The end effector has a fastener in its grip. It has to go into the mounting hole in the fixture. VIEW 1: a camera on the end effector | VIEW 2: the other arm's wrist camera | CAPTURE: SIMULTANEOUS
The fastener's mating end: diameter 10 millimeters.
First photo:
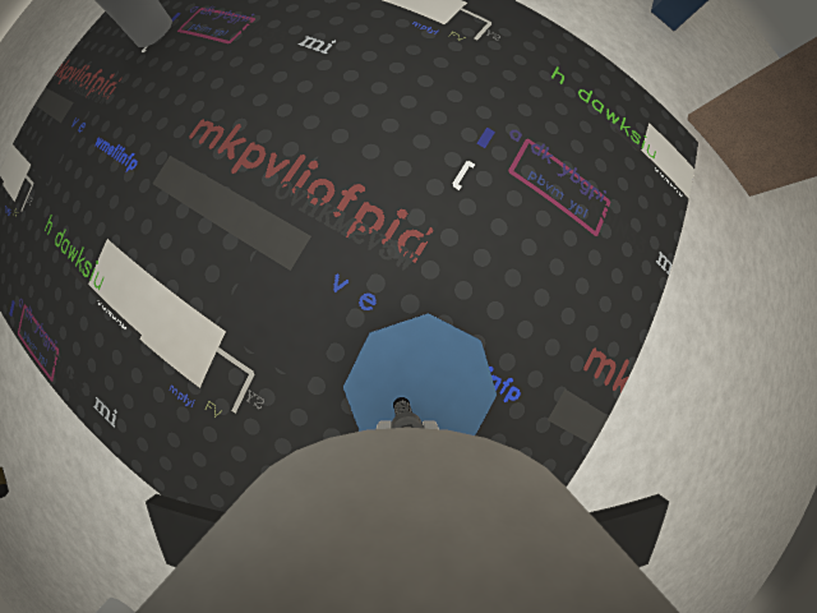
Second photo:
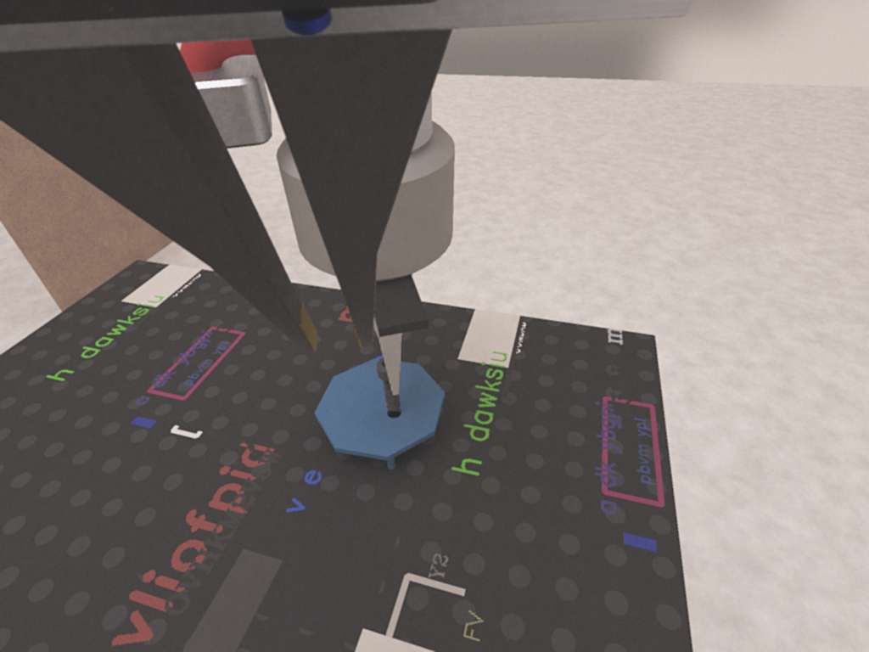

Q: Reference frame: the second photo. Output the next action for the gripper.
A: It's lined up and straight, so guide it straight in.
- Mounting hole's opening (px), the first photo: (401, 405)
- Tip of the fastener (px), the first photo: (402, 408)
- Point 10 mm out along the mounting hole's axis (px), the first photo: (402, 409)
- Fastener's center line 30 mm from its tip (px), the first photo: (406, 424)
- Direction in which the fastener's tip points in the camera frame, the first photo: [-0.08, 0.01, 1.00]
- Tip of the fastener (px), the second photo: (393, 406)
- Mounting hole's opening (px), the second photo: (394, 412)
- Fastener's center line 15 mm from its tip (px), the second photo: (391, 391)
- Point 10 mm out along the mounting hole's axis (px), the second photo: (393, 403)
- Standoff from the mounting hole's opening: 6.8 mm
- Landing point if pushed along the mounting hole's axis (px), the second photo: (394, 412)
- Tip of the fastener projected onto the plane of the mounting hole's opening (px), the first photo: (401, 405)
